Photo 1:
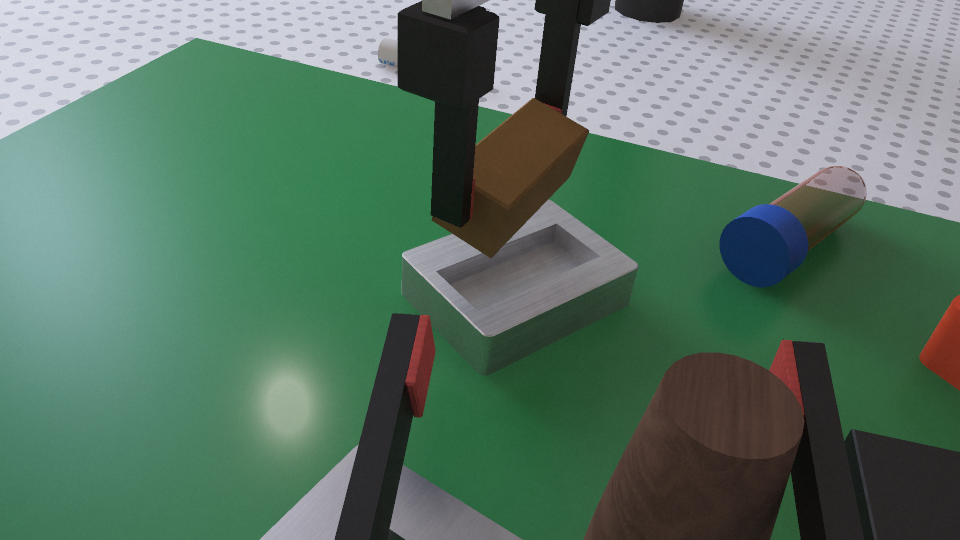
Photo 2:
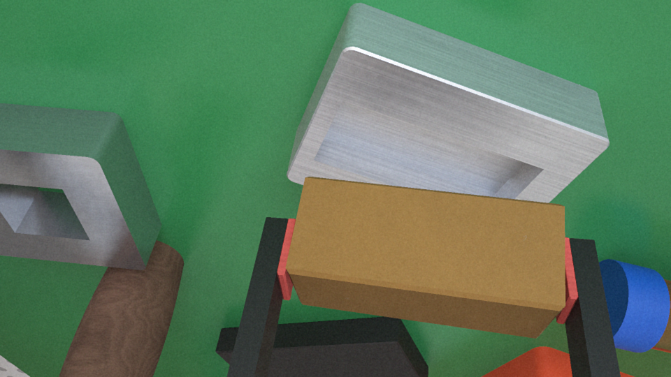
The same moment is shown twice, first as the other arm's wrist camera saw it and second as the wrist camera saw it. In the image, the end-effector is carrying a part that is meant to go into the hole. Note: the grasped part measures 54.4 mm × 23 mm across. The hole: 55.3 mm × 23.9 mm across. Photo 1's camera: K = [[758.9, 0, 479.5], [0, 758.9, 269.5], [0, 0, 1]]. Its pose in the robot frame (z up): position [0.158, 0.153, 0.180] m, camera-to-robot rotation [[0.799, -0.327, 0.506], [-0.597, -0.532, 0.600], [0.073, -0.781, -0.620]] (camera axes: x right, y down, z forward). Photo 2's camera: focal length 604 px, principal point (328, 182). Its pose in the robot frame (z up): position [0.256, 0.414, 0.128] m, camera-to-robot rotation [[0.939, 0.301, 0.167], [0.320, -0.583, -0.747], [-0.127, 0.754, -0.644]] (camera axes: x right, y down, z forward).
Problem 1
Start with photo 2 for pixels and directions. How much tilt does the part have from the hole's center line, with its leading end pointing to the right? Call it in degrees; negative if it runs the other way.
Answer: +4
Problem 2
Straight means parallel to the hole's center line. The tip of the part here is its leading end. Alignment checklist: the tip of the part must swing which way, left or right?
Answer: left
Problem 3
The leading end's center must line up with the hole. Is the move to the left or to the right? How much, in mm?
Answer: Left, 0.9 mm
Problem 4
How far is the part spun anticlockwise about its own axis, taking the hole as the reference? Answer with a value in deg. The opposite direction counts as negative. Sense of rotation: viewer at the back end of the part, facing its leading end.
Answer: +22
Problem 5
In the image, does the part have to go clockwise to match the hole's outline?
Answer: Yes.
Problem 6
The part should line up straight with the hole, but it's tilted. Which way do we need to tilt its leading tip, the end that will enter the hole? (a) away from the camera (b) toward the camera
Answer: a
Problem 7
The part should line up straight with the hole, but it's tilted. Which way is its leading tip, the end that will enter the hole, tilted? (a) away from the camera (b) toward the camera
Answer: b
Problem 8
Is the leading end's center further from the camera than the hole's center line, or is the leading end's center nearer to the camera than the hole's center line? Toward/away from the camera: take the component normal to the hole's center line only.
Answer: Nearer
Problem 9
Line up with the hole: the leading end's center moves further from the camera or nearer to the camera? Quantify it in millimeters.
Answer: Further, 9.2 mm
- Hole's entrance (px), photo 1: (520, 263)
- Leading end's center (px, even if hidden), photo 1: (504, 199)
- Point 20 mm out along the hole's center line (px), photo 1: (526, 216)
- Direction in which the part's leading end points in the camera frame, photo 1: [-0.23, 0.65, 0.73]
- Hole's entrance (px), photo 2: (425, 164)
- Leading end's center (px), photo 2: (427, 211)
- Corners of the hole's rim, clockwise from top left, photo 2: (343, 99), (543, 169), (495, 219), (313, 160)
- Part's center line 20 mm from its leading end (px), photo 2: (418, 295)
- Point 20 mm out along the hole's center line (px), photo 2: (423, 224)
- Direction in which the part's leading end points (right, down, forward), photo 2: [0.17, -0.88, 0.45]
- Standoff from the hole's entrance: 23.0 mm
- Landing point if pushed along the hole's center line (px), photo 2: (429, 139)
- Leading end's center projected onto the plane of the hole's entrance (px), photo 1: (498, 253)
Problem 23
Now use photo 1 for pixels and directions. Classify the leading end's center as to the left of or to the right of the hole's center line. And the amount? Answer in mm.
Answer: Left, 8.2 mm
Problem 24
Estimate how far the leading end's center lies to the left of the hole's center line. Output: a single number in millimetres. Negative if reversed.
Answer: +8.2
